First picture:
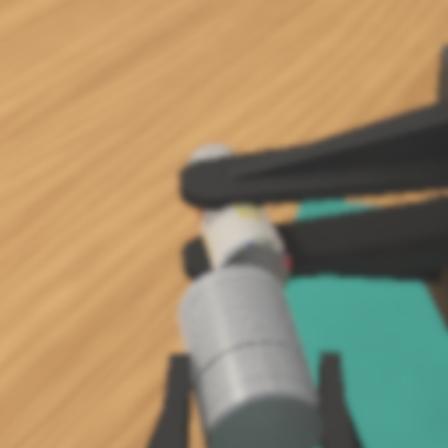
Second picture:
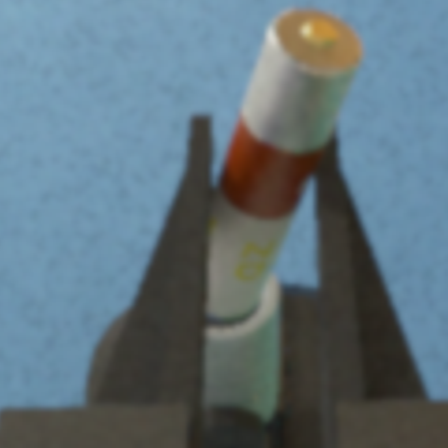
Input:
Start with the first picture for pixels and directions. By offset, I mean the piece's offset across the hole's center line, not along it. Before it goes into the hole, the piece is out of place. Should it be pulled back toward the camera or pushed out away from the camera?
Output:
Pulled back
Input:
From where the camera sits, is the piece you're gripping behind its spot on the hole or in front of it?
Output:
Behind
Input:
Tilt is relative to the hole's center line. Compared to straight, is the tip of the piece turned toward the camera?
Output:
Yes
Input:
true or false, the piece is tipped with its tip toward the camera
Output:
true
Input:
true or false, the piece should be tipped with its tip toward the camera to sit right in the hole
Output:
false
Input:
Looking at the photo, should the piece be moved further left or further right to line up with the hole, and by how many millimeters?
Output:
Further left, 4.3 mm
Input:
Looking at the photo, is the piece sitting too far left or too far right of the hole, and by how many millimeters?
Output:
Too far right, 4.3 mm
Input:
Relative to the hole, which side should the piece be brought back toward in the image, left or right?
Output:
Left
